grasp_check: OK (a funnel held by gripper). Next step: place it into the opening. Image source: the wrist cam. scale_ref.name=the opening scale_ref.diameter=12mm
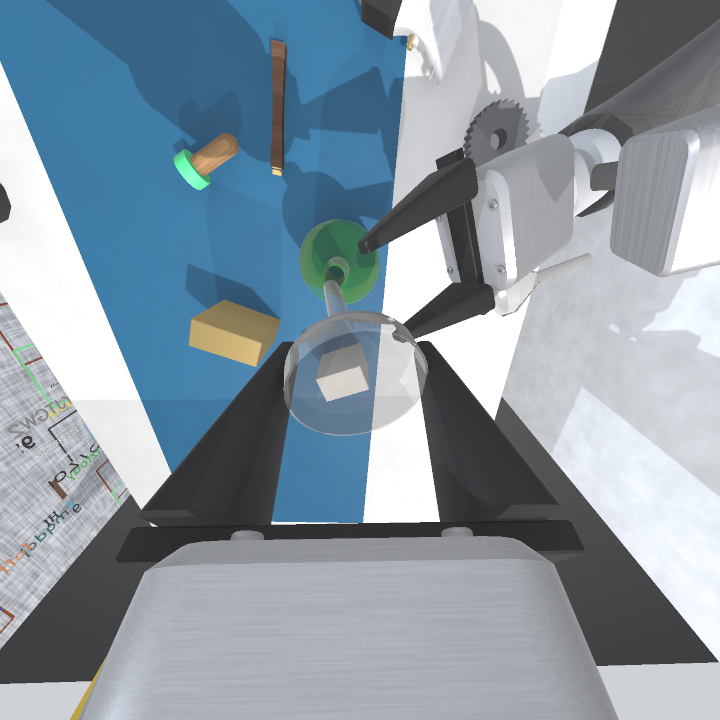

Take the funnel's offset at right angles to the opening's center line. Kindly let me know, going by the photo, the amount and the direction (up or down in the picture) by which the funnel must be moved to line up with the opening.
Up, 3.0 mm
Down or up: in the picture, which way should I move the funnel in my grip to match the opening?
up
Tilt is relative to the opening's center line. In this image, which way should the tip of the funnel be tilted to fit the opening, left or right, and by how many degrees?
Right, 11 degrees
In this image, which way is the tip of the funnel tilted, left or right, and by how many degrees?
Left, 11 degrees
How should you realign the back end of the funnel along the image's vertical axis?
Tilt it up
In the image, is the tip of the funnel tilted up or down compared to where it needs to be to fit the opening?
up
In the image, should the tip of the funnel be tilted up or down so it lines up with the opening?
down
